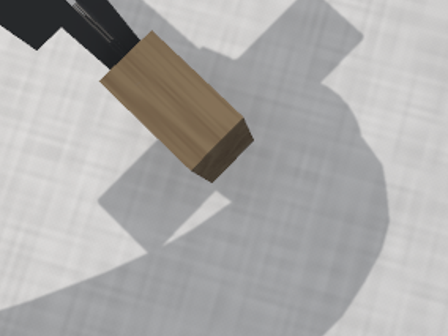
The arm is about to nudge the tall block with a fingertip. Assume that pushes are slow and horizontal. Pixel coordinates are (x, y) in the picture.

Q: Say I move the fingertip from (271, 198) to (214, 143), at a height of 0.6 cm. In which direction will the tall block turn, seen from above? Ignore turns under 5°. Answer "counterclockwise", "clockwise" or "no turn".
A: no turn
